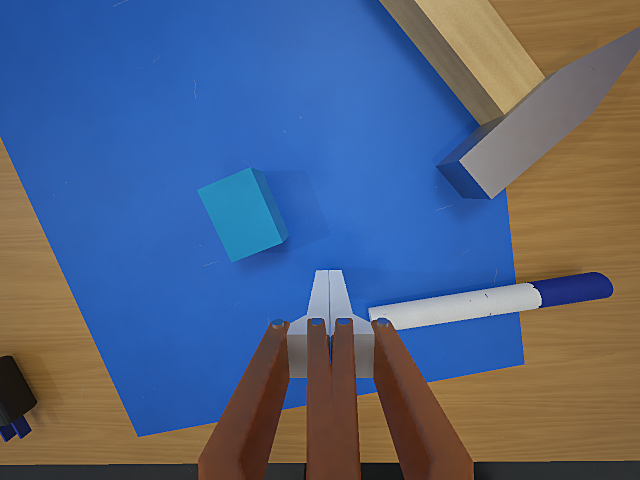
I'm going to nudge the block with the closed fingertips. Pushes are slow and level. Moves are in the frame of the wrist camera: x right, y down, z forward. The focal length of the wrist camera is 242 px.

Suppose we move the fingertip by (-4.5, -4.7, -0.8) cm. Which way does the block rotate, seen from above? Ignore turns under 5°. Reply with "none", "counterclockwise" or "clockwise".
counterclockwise

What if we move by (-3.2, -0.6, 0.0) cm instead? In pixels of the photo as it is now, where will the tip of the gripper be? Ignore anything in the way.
(279, 275)

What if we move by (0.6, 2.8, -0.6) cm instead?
(339, 332)

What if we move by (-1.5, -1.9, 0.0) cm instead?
(305, 254)

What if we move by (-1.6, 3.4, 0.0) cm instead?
(303, 337)

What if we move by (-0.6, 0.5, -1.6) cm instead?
(320, 299)
